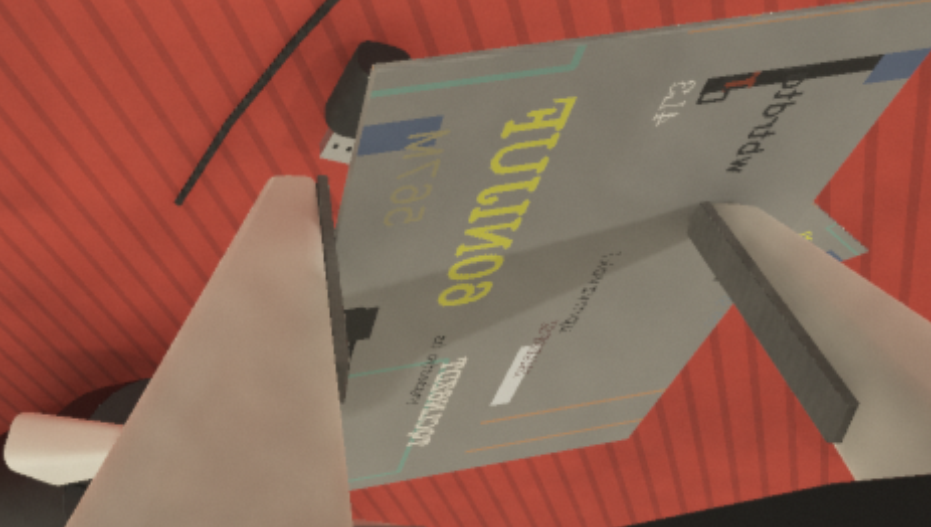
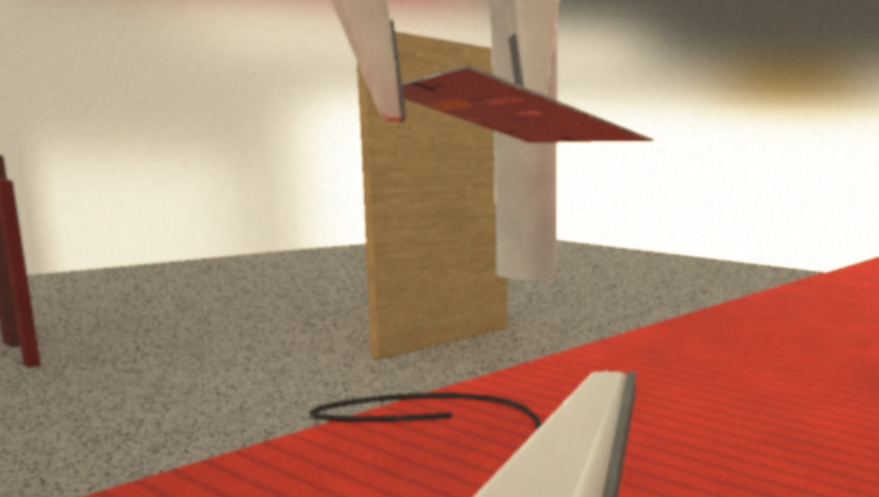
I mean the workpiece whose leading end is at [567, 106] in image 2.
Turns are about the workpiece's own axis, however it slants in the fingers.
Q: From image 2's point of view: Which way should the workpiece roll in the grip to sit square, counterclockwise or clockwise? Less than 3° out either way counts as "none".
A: Counterclockwise
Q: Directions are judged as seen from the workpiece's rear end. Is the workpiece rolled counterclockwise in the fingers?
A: Yes
